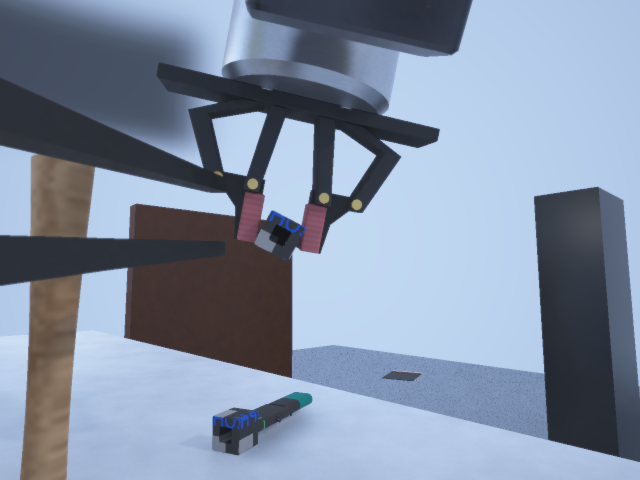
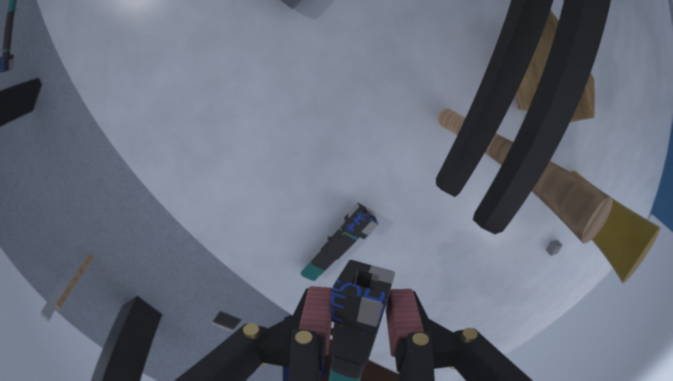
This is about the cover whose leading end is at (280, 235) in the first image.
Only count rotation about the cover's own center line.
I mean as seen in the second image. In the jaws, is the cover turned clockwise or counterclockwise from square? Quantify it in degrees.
18 degrees clockwise
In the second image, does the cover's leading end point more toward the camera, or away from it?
Toward
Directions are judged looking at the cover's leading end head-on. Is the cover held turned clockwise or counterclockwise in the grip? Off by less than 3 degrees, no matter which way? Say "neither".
Clockwise
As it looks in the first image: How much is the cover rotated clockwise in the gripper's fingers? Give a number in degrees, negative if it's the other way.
18
